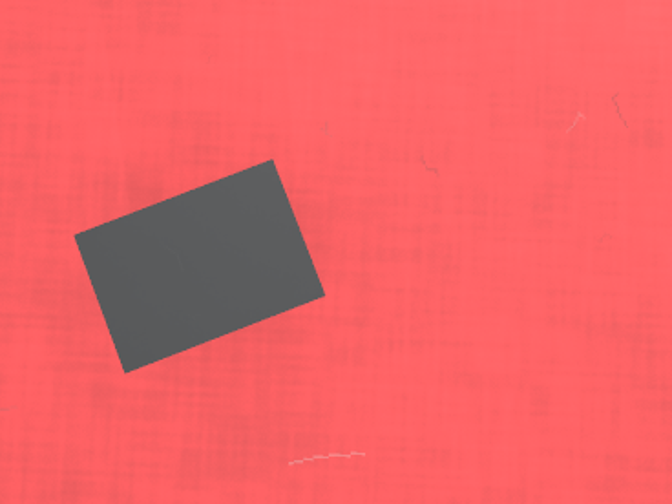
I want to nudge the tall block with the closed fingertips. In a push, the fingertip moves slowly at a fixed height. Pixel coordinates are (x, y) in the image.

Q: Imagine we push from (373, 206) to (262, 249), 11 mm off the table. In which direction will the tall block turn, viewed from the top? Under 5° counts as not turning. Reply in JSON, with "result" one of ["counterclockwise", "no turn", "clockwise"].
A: {"result": "no turn"}
